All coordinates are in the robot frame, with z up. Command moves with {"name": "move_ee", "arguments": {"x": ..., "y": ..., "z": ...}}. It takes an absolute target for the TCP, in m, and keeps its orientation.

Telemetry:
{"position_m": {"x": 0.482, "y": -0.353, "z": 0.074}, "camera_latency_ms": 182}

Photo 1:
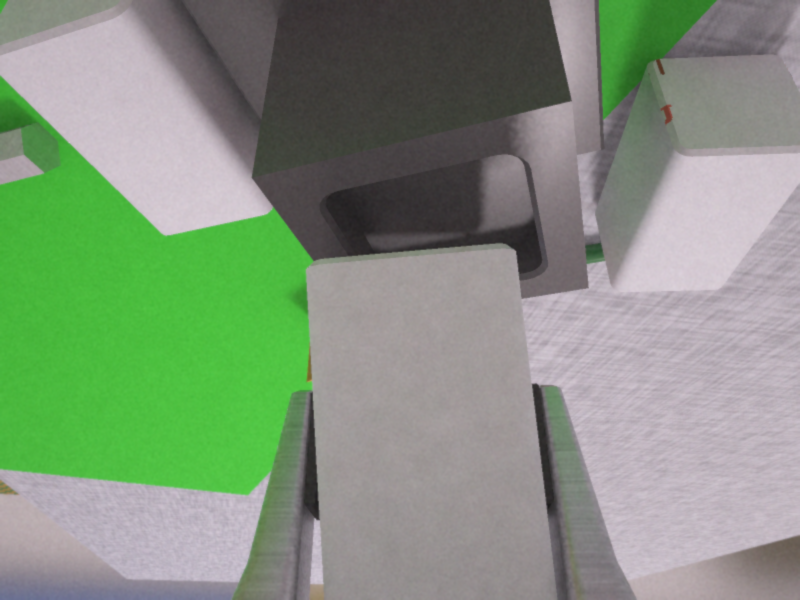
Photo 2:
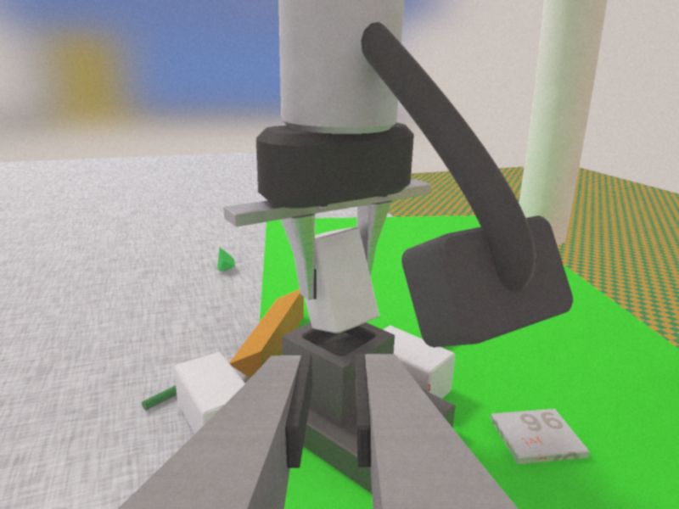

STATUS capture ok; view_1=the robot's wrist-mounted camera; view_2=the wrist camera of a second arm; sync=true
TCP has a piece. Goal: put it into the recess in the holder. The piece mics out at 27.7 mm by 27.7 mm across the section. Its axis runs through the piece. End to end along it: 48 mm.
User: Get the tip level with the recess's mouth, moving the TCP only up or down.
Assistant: {"name": "move_ee", "arguments": {"x": 0.482, "y": -0.353, "z": 0.069}}
